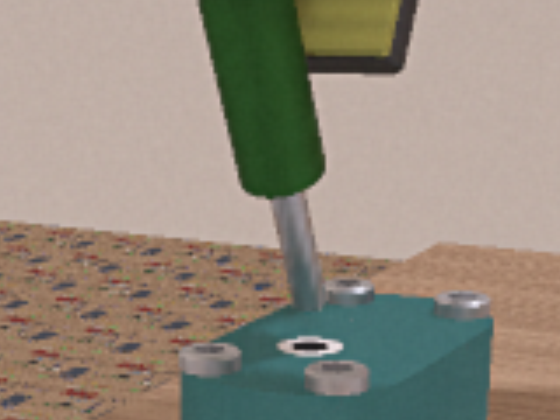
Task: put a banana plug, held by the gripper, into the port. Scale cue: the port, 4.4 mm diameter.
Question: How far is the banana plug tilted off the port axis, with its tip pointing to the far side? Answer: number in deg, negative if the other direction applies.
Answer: 23
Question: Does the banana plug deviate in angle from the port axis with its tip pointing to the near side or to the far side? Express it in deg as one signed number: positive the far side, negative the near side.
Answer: 23
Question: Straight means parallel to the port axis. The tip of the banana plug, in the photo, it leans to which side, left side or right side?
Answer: right
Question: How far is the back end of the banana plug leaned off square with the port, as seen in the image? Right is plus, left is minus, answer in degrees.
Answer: -11°
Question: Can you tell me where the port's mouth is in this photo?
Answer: (310, 346)
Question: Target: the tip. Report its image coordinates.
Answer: (310, 305)
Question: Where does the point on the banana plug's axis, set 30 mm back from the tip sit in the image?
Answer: (261, 74)
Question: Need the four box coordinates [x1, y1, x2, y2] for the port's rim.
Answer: [291, 341, 329, 351]
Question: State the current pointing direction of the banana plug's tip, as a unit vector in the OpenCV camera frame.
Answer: [0.25, 0.69, 0.68]
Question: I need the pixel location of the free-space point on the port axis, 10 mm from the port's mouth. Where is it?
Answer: (312, 261)
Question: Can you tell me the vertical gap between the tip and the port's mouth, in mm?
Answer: 5.0 mm
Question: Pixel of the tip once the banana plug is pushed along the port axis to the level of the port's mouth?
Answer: (309, 347)
